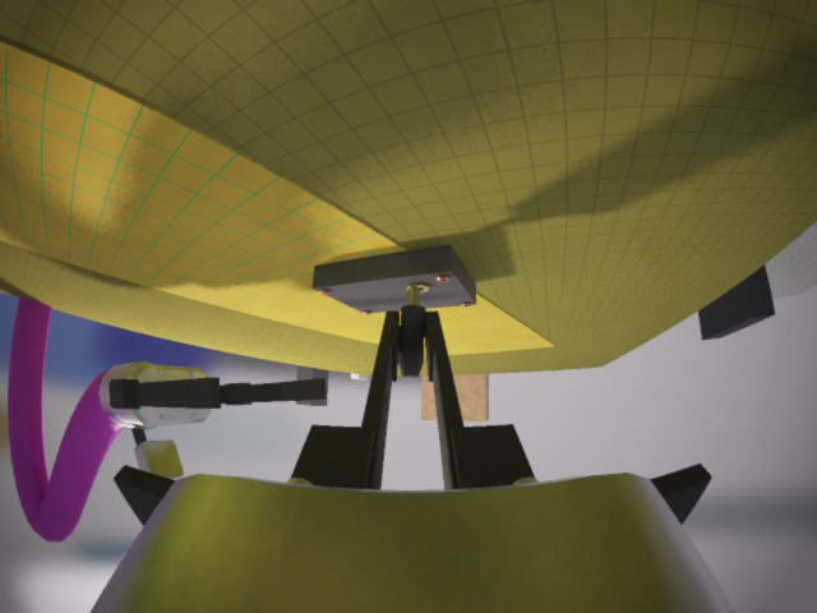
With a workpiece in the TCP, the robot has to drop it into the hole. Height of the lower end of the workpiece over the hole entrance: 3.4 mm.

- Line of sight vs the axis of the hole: 72°
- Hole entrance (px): (418, 289)
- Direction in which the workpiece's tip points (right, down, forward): [0.05, -0.95, 0.32]
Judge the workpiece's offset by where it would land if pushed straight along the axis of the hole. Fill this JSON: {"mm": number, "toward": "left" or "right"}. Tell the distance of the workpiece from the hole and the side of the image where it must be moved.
{"mm": 2.3, "toward": "right"}
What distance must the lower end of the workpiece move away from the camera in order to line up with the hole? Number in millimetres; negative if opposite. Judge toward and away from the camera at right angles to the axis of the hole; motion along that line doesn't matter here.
13.1
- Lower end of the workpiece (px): (414, 287)
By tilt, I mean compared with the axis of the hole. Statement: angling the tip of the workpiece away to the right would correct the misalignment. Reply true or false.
false
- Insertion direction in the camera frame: [0.02, -0.97, 0.26]
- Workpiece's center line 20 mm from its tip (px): (412, 326)
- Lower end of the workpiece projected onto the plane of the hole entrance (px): (414, 280)
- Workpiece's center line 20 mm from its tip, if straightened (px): (413, 327)
